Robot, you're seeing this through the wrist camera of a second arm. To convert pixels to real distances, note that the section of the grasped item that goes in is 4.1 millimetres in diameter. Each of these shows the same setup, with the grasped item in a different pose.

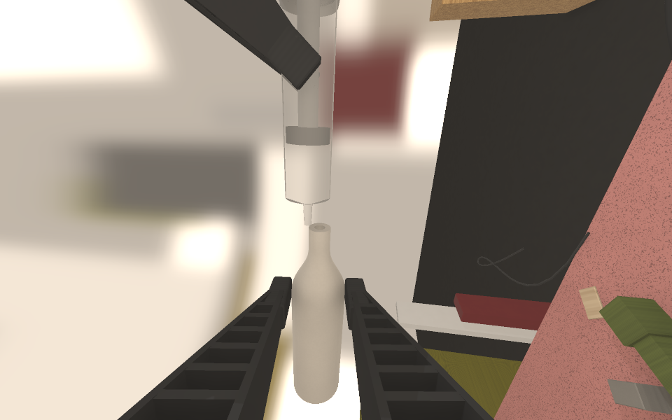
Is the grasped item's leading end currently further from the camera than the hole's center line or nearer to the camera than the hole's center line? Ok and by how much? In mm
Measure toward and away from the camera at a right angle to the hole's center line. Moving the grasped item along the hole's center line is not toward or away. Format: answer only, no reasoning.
further, 2.8 mm

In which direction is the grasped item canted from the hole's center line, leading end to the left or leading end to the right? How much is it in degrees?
0 deg

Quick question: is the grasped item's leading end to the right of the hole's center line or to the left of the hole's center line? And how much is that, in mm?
left, 5.4 mm

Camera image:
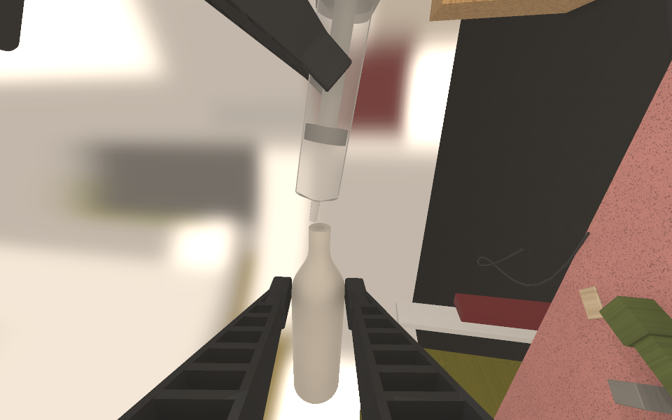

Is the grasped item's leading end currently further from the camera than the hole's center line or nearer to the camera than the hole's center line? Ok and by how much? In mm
further, 5.8 mm

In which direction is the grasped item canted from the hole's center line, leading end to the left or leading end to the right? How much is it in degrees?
left, 7 deg

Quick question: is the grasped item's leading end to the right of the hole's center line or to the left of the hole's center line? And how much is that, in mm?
left, 3.1 mm

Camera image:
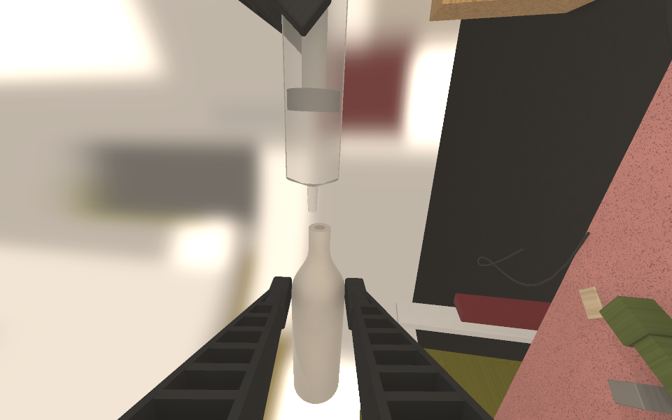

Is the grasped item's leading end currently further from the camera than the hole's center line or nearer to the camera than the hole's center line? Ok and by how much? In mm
nearer, 10.4 mm

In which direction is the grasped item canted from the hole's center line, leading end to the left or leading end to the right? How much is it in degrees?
0 deg

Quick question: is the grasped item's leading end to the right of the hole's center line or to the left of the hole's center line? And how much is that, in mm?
left, 3.2 mm

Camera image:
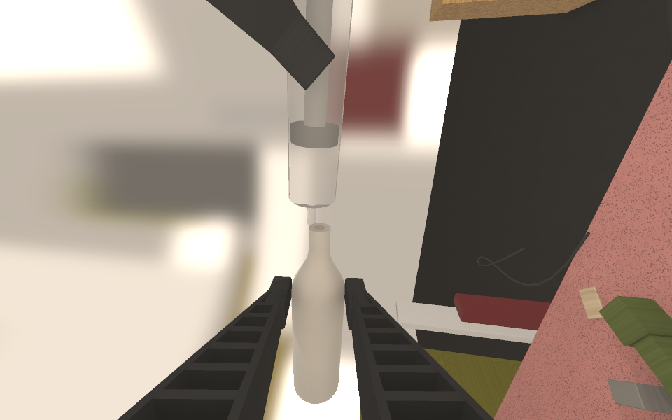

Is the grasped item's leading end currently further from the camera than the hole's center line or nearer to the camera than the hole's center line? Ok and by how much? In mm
nearer, 0.1 mm

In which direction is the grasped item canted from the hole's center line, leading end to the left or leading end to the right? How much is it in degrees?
left, 1 deg

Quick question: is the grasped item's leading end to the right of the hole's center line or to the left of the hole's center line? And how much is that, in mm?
left, 3.7 mm

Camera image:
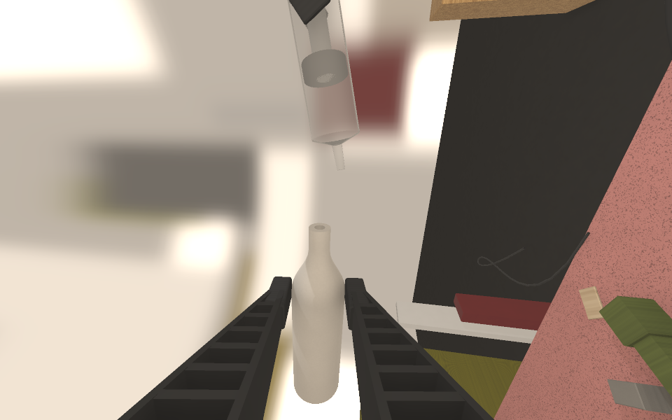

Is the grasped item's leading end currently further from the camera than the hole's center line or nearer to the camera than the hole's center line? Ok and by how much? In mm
further, 0.4 mm

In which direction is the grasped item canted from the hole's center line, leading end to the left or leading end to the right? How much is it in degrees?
right, 12 deg

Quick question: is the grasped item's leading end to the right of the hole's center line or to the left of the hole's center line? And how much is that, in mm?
right, 8.0 mm

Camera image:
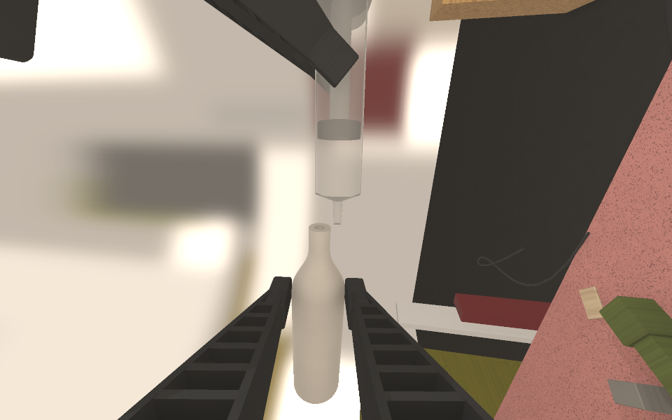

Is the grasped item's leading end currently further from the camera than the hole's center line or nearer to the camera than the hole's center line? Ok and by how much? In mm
nearer, 1.7 mm

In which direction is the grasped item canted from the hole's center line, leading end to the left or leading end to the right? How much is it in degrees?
right, 1 deg

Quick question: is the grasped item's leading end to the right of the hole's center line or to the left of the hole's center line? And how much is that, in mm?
right, 7.6 mm

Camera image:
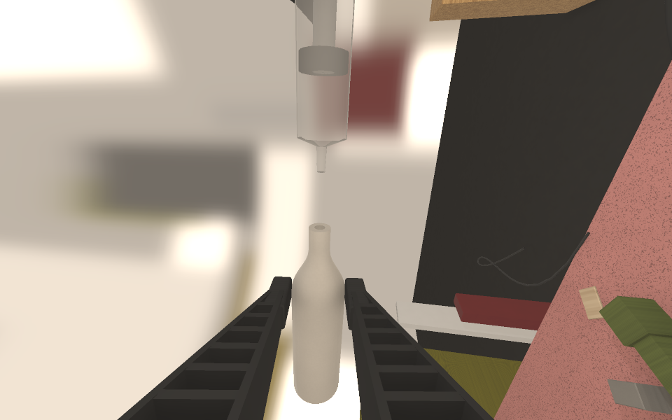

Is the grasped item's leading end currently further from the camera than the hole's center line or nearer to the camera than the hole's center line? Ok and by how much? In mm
0.0 mm

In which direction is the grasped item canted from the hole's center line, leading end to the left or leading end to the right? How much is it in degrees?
0 deg

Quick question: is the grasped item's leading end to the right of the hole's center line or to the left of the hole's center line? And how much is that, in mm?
0.0 mm

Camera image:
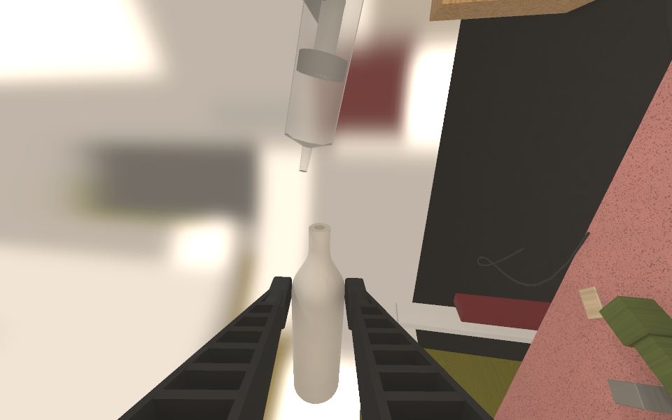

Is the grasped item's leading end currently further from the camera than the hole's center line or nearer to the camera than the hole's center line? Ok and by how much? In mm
further, 2.6 mm

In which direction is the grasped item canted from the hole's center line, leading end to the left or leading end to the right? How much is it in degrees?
left, 10 deg

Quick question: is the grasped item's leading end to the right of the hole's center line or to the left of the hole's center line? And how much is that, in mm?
left, 7.4 mm
